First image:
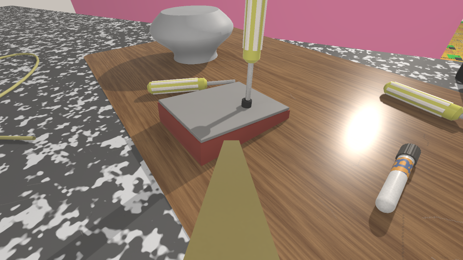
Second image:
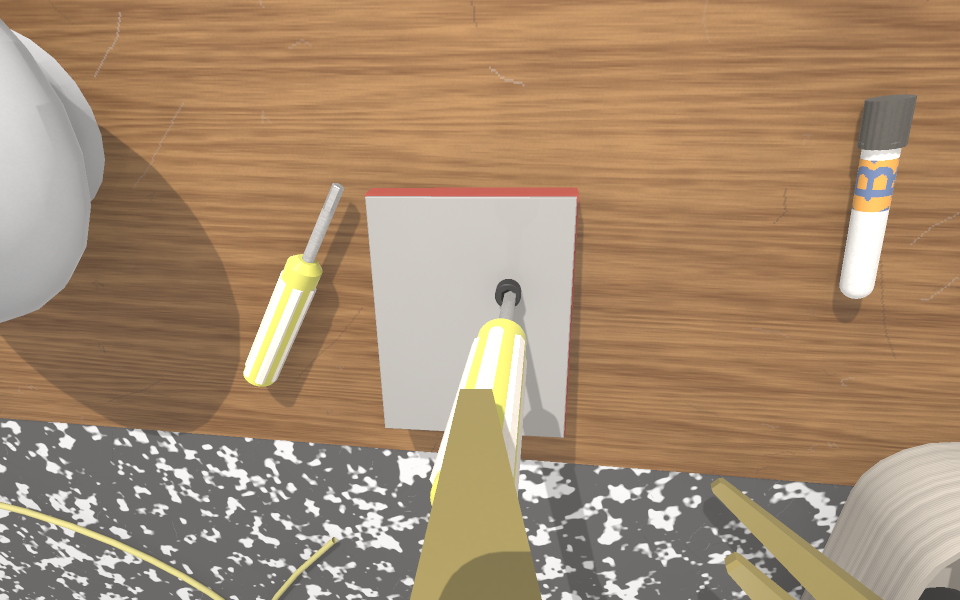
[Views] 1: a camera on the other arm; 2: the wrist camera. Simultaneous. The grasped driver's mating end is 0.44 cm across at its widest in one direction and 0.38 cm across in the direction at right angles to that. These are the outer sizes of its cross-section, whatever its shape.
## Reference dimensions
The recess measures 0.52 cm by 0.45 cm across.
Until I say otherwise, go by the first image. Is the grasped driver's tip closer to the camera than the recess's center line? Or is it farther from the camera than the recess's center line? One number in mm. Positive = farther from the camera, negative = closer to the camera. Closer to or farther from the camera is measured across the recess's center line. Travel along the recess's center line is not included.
-0.5
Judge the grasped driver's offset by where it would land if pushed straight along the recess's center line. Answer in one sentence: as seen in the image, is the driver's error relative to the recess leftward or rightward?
Its error is rightward.
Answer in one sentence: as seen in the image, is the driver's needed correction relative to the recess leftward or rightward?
Its needed correction is leftward.
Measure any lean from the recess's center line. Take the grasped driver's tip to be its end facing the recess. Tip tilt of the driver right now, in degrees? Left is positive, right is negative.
-1.7°
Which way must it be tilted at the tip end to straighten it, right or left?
left
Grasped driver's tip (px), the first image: (247, 99)
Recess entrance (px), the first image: (247, 99)
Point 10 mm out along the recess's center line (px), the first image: (248, 88)
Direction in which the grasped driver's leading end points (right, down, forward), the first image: [-0.04, 0.83, 0.55]
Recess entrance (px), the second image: (507, 296)
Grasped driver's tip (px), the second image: (510, 296)
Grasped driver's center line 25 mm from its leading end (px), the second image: (504, 325)
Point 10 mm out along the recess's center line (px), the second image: (506, 306)
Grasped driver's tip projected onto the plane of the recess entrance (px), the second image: (510, 296)
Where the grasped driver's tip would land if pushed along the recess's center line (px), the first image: (247, 99)
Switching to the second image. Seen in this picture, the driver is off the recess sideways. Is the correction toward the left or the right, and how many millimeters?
Toward the left, 0.8 mm
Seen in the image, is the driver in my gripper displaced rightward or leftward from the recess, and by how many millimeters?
Rightward, 0.8 mm
